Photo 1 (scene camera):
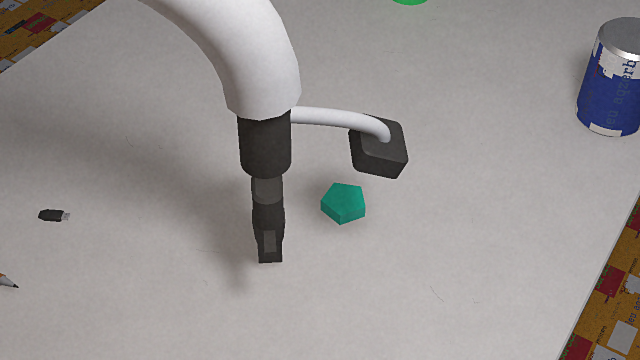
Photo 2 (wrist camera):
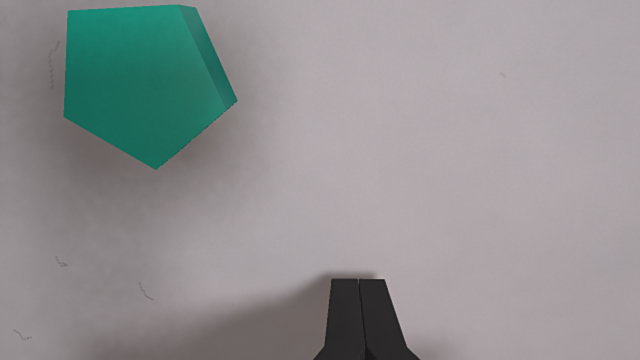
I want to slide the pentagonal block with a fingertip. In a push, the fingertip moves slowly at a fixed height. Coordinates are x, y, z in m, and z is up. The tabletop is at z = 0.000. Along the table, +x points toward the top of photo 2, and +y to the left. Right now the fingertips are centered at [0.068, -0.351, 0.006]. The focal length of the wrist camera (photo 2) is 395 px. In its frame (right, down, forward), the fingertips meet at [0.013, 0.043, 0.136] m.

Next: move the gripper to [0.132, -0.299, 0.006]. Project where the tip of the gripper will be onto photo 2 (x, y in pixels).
[185, 119]

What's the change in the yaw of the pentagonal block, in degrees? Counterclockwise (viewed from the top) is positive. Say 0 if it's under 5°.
0
